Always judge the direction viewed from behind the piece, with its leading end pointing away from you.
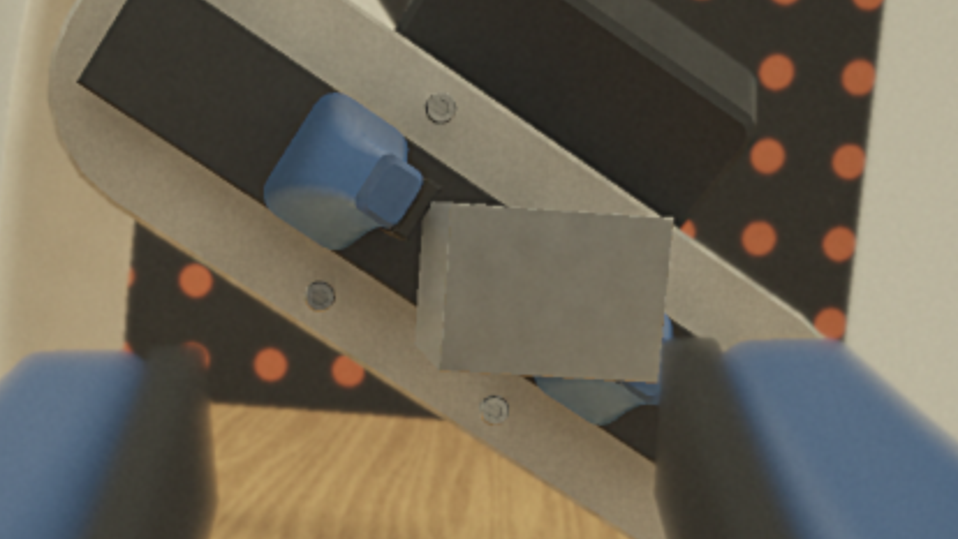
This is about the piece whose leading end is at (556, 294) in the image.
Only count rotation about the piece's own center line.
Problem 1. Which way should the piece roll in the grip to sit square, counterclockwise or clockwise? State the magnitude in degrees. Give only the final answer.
Counterclockwise, 30°
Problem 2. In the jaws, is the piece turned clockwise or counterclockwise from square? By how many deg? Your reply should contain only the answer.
Clockwise, 30°
